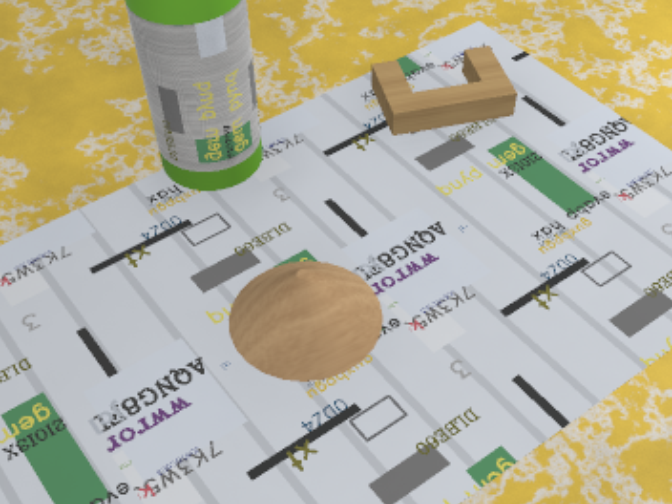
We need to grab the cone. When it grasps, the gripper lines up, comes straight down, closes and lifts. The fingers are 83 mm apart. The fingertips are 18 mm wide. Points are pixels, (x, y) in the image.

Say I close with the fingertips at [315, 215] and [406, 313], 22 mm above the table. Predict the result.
The fingers miss it, and close on air.
